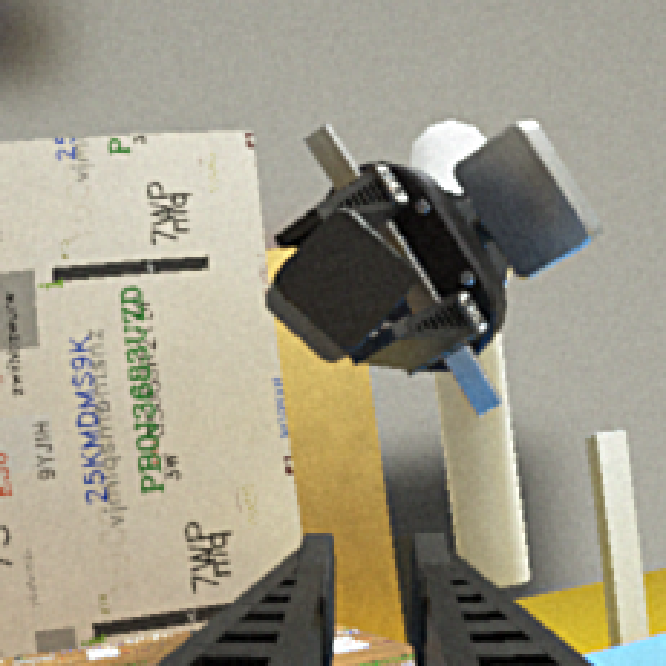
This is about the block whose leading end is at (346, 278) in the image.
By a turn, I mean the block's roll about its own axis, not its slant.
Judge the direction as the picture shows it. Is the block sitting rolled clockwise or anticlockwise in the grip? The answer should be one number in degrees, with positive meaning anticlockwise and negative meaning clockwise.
16
